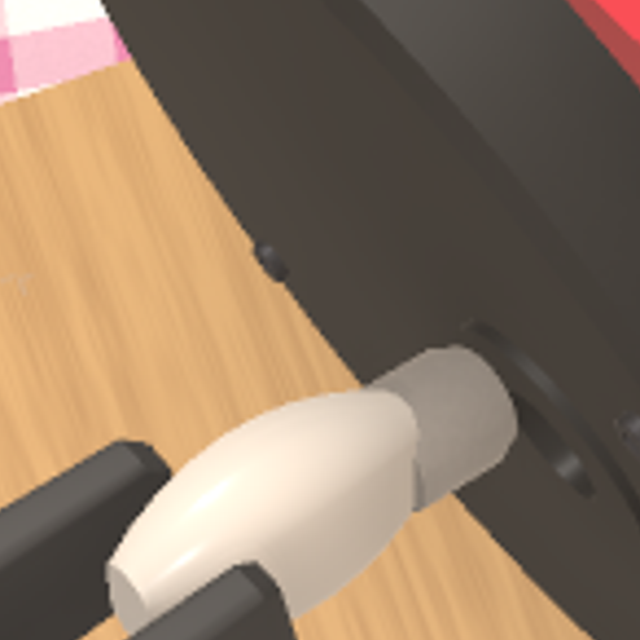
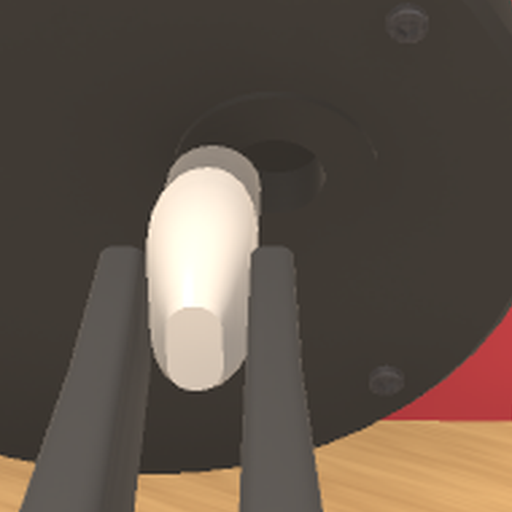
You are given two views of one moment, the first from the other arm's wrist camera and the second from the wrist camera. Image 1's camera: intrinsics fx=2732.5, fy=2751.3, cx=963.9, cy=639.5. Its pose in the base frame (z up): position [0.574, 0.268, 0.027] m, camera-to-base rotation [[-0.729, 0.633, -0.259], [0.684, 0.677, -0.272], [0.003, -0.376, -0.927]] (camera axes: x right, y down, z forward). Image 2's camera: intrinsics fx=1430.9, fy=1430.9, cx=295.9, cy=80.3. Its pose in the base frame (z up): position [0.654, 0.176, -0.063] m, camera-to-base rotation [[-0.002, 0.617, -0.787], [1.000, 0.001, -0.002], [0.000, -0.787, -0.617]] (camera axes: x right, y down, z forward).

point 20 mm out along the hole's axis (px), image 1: [358, 599]
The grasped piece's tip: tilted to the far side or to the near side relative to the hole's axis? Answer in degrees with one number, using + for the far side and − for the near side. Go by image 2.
15
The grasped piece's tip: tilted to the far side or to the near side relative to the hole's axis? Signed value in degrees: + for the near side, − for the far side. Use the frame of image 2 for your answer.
-15
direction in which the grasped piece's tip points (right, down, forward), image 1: [0.71, -0.52, 0.48]
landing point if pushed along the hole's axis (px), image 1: [494, 385]
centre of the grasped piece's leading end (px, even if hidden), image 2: [214, 179]
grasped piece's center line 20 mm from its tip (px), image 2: [203, 270]
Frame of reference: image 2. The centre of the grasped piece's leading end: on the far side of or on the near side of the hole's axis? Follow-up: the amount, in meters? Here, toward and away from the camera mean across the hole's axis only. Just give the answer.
0.0003 m to the near side
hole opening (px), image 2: [275, 177]
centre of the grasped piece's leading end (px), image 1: [483, 394]
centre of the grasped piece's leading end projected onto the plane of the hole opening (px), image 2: [215, 172]
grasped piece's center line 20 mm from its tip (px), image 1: [283, 515]
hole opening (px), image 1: [550, 445]
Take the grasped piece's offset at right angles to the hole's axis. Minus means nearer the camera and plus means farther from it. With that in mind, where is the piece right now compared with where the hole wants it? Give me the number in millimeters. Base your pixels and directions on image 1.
+2.5 mm
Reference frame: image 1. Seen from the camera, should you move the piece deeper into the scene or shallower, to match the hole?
Shallower
